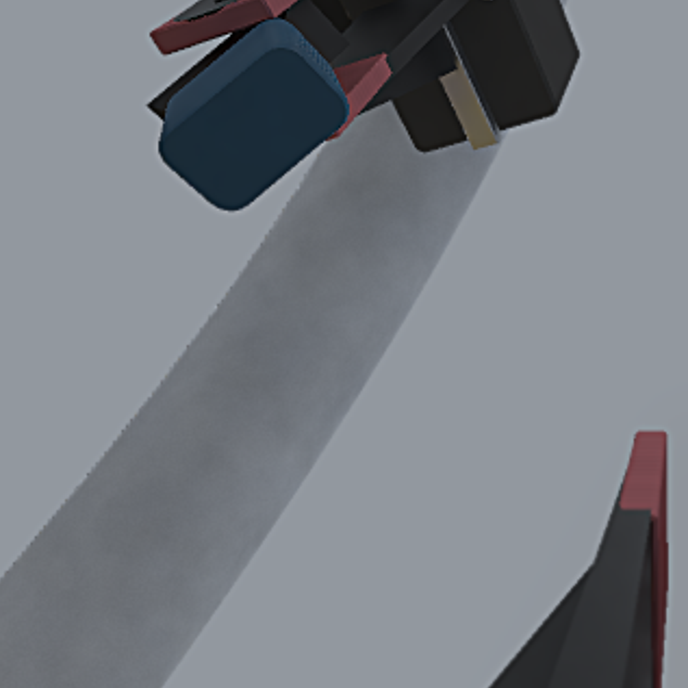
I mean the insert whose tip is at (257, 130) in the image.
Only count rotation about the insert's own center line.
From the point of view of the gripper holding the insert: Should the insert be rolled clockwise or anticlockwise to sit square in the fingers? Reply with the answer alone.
anticlockwise
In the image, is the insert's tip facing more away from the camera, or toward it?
toward
